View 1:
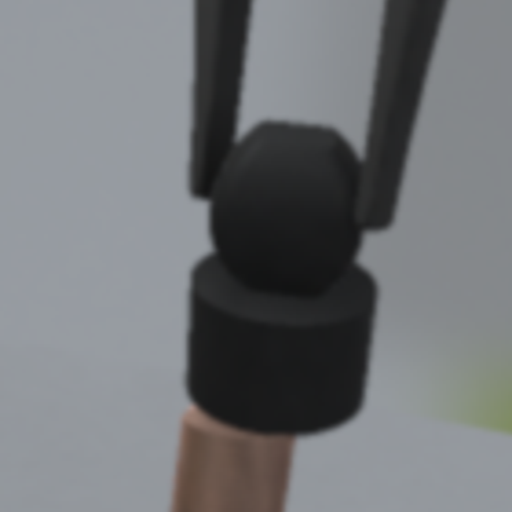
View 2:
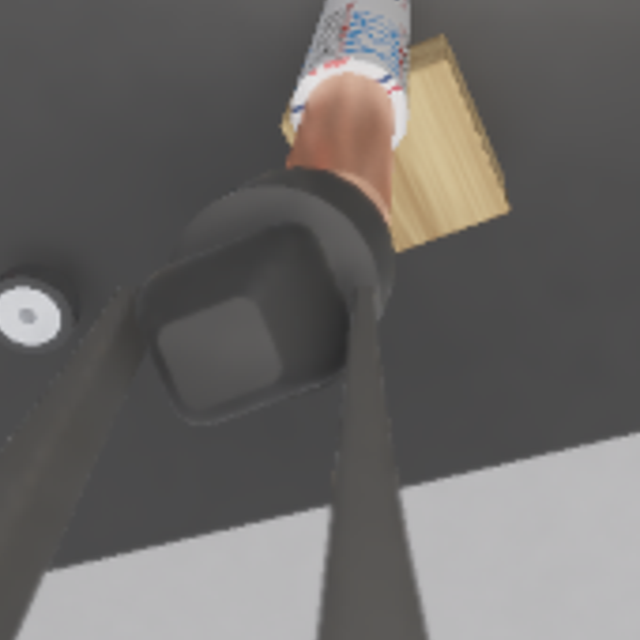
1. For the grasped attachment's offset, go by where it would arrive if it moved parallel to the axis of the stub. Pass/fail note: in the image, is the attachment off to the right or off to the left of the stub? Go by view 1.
Off to the right
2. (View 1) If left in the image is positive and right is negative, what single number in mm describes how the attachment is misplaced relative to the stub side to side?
-5 mm
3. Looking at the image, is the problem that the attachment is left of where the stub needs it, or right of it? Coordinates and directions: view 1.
It's right of it.
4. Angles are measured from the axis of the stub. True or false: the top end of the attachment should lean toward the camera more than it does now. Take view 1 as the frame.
False
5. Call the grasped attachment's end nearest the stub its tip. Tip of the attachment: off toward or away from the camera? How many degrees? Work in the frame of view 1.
Away, 16.9°
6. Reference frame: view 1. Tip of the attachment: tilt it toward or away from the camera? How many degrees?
Toward, 16.9°
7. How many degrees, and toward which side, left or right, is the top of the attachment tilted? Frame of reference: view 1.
2.9 degrees, left
